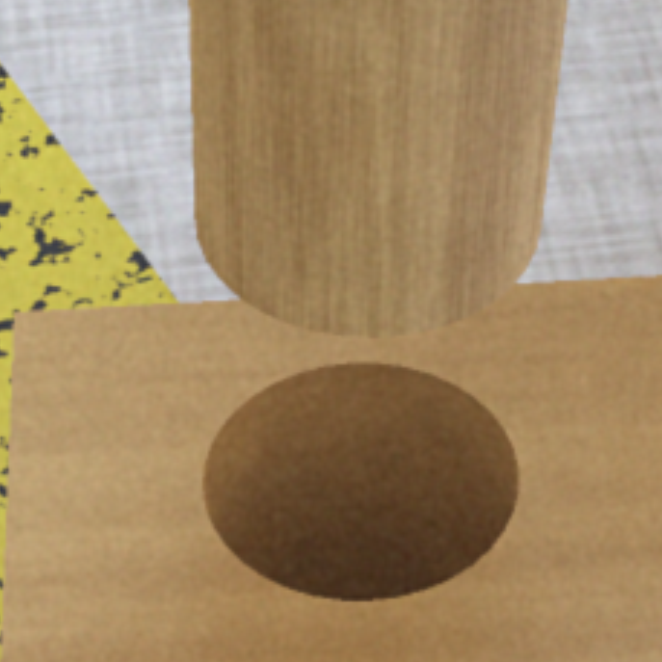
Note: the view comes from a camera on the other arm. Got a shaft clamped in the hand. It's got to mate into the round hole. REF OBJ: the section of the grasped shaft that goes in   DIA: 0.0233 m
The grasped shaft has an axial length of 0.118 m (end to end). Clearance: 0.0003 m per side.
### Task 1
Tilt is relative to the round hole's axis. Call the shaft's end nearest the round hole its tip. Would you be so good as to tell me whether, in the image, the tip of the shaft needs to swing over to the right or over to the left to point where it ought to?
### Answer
It needs to swing 2° over to the right.
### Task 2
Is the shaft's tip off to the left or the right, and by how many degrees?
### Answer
The left, 2°
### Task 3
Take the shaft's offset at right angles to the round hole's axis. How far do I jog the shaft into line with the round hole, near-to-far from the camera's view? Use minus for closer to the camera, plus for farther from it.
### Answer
-0.9 mm
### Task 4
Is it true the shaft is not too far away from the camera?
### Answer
No
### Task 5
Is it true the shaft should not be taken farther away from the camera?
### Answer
Yes
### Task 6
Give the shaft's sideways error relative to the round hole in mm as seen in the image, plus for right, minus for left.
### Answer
+0.7 mm
